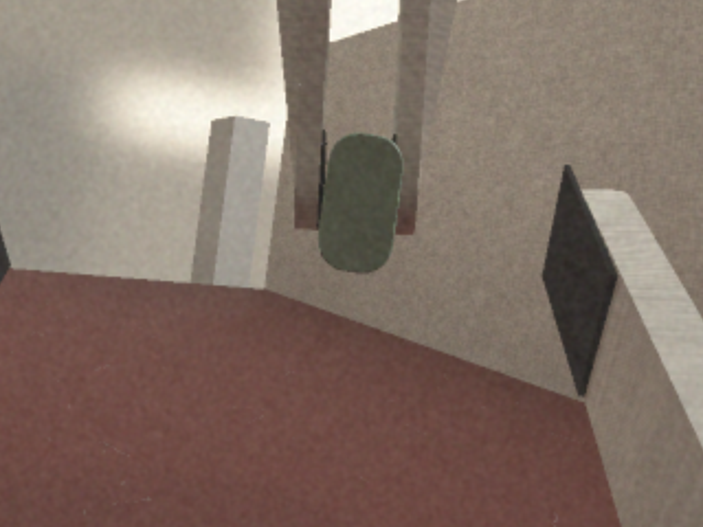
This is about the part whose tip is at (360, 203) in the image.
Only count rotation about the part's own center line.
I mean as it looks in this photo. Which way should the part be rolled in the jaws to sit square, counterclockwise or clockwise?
Counterclockwise
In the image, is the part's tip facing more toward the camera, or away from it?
Toward
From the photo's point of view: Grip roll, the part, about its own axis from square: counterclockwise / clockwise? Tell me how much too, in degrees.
Clockwise, 4.5 degrees
